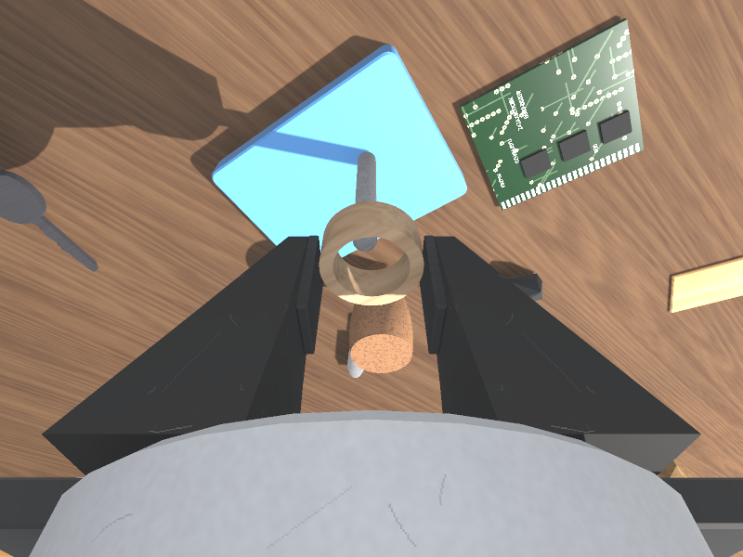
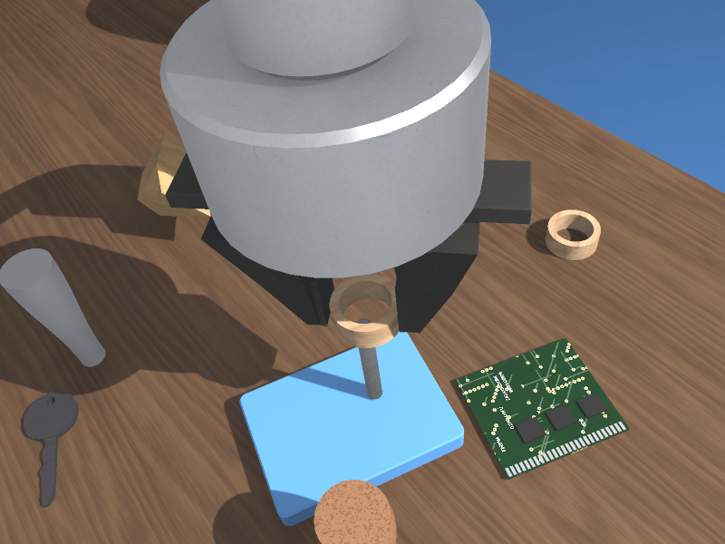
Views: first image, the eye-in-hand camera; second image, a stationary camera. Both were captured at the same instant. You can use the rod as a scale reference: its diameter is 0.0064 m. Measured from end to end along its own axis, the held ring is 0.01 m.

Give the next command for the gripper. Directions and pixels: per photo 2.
It's lined up and straight, so guide it straight on.
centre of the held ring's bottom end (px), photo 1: [371, 243]
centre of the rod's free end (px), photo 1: [364, 244]
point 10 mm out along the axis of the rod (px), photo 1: [364, 269]
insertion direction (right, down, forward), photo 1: [0.00, -0.66, 0.75]
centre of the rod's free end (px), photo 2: [363, 323]
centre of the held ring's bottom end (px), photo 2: [368, 319]
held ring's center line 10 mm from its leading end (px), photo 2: [365, 302]
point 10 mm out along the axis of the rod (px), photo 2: [360, 307]
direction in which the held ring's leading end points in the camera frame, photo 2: [0.10, 0.64, 0.76]
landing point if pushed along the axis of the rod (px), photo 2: [368, 321]
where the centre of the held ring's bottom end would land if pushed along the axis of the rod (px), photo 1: [371, 240]
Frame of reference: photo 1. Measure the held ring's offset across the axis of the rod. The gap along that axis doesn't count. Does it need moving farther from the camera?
Yes.
